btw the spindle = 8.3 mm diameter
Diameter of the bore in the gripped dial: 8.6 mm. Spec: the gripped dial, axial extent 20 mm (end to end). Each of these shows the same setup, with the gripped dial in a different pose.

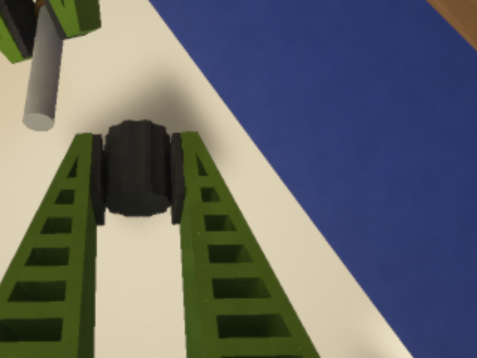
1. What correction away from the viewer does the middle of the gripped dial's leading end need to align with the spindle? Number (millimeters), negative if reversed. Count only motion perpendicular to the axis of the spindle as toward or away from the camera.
-2.0
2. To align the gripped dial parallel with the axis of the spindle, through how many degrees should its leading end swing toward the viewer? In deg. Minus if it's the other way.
-3
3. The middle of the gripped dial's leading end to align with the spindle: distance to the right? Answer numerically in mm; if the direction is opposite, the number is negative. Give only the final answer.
-27.1
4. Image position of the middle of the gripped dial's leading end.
(137, 137)
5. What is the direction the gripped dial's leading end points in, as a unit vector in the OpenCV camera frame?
[0.00, -0.91, 0.42]

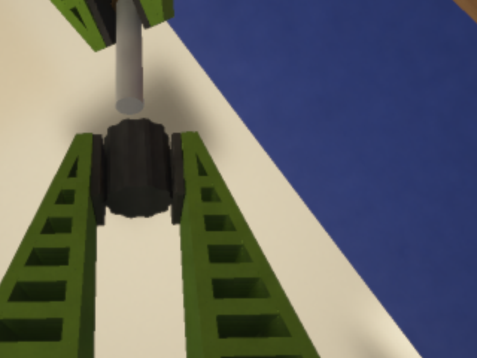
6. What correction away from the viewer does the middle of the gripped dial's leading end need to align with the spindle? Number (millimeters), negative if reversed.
-0.1
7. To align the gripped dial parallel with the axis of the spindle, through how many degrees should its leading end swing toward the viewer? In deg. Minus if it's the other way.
3
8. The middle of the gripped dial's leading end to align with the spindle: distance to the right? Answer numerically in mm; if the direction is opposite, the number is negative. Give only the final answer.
-1.9
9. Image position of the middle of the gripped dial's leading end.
(136, 138)
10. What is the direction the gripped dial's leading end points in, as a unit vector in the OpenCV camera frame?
[-0.04, -0.87, 0.50]

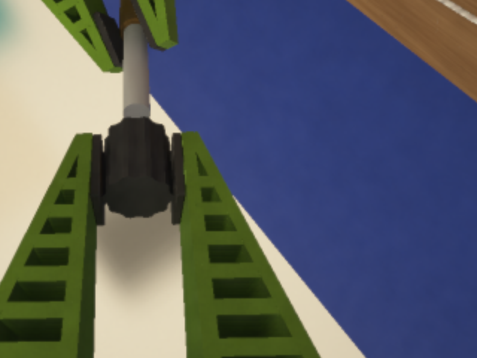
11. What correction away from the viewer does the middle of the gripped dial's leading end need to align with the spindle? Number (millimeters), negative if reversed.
0.0
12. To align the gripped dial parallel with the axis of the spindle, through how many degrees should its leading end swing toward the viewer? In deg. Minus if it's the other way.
0
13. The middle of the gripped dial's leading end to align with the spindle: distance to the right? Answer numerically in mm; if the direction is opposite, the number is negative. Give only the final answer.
0.0
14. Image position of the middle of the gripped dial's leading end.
(137, 139)
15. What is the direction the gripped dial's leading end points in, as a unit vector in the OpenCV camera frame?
[-0.02, -0.79, 0.62]

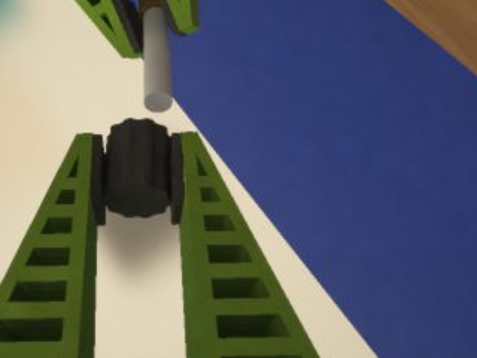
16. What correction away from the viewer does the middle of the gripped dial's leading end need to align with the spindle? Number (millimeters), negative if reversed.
-3.7
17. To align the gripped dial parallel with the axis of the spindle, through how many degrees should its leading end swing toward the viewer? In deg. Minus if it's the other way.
-4
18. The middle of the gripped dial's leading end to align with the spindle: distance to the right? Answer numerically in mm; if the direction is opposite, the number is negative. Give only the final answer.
5.5
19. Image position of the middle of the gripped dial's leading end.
(139, 138)
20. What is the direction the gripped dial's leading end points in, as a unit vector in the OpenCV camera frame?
[0.03, -0.85, 0.52]

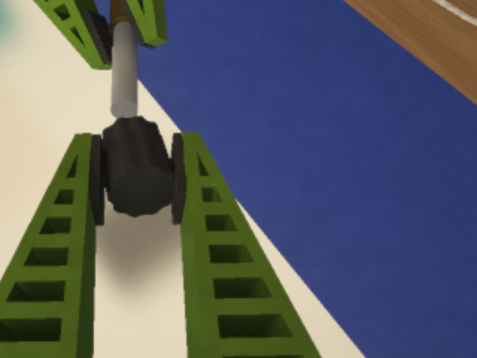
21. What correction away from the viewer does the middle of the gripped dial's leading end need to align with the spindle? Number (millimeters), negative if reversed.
0.0
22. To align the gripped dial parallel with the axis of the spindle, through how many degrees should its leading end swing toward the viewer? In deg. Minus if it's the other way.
7
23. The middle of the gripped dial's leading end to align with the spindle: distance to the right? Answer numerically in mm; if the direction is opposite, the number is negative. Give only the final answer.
-1.8
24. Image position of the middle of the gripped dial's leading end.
(130, 141)
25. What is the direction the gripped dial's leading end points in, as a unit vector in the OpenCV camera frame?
[-0.17, -0.70, 0.70]

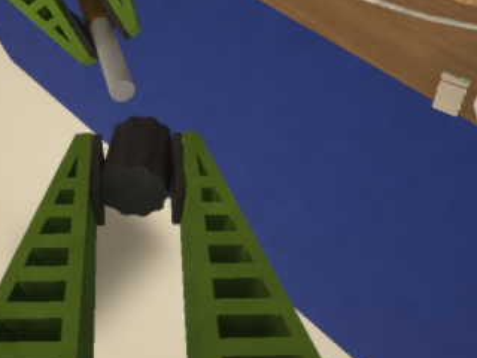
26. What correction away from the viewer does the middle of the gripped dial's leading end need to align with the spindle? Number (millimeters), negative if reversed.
2.5
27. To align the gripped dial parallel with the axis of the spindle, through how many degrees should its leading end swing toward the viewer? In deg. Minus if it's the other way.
11
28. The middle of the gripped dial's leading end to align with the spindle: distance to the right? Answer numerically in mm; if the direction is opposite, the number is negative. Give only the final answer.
-0.8
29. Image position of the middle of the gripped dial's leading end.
(142, 141)
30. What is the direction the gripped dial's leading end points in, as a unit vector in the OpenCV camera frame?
[0.12, -0.68, 0.72]

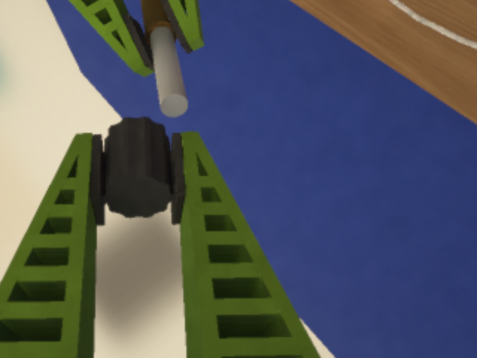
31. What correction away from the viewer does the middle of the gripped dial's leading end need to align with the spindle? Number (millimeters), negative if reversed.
-1.1
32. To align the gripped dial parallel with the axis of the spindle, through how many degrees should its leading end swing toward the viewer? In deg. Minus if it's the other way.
-5
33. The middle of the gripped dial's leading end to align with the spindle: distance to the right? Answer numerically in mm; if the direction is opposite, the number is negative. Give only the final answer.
11.9
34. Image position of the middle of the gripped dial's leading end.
(137, 139)
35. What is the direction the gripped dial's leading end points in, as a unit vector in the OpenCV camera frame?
[-0.02, -0.79, 0.62]

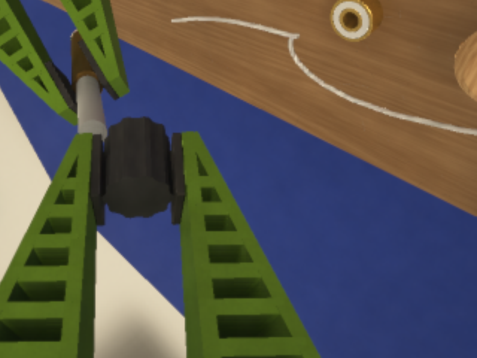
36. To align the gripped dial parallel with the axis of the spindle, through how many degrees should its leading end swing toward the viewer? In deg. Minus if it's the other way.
-19
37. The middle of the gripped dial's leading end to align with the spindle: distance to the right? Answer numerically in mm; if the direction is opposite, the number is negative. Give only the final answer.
-11.9
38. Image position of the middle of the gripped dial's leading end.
(137, 139)
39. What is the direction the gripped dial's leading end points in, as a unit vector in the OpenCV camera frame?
[-0.02, -0.79, 0.62]
